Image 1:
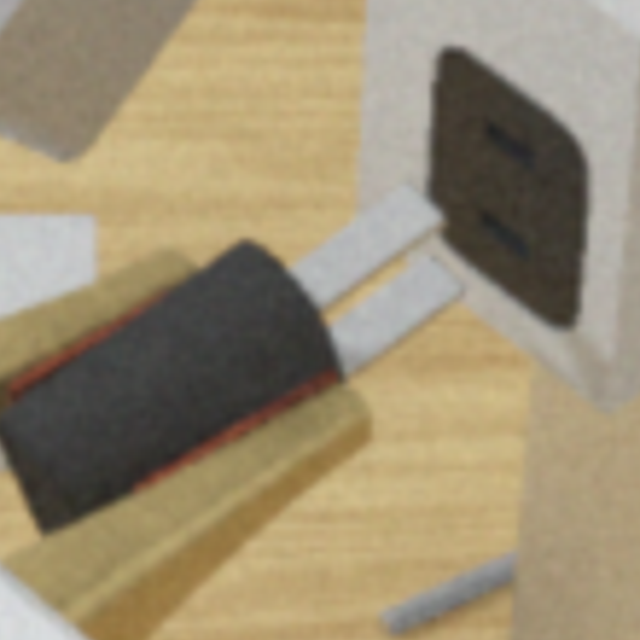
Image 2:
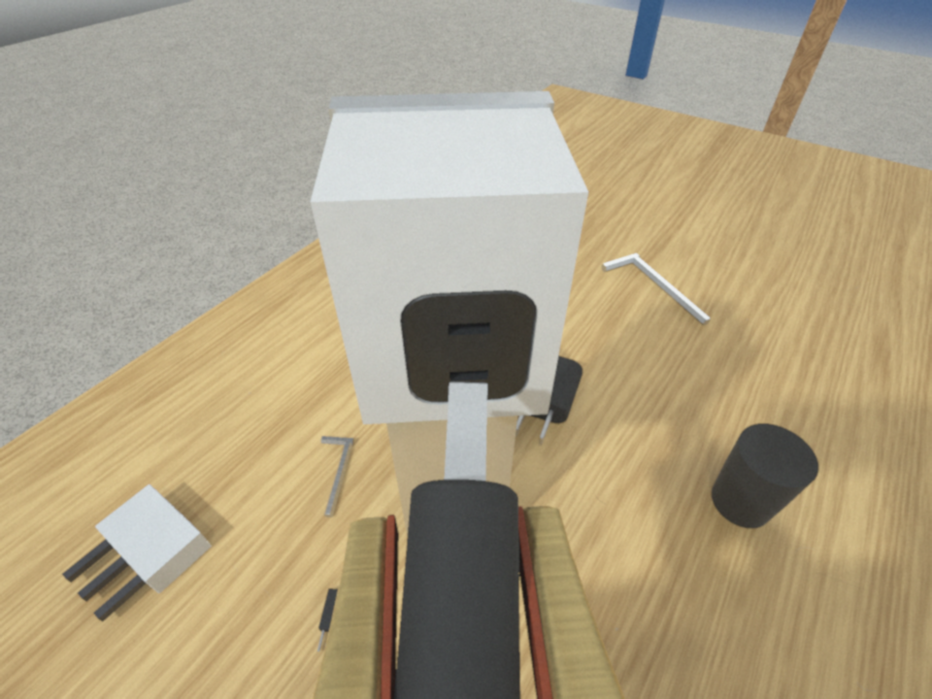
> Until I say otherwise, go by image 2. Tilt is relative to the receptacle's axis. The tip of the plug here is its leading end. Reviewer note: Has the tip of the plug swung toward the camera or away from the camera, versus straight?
The tip has swung 16° toward the camera.
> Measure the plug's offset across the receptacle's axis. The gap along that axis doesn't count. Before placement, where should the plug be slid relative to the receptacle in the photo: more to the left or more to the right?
It should be slid more to the right.
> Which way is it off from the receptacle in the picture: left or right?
Left
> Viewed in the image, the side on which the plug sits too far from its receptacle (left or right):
Left
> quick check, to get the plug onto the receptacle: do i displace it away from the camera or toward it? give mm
toward the camera, 2.0 mm
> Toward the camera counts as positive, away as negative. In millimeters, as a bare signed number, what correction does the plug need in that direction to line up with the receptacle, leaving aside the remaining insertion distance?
2.0
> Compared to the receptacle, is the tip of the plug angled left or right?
Right.
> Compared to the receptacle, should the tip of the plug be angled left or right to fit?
Left.
